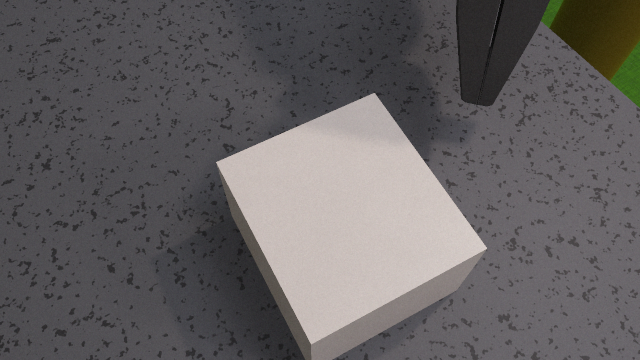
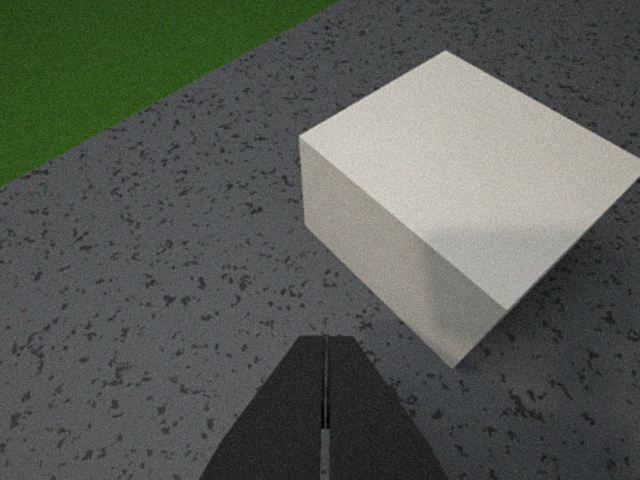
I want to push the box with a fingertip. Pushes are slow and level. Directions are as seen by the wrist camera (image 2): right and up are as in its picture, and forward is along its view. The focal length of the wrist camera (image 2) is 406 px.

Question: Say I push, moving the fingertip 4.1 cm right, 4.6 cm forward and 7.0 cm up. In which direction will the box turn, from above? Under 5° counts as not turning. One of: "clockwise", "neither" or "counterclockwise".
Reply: clockwise

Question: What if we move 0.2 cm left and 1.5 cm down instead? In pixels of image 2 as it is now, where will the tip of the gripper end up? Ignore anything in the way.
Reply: (319, 400)

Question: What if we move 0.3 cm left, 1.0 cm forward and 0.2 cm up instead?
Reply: (315, 326)
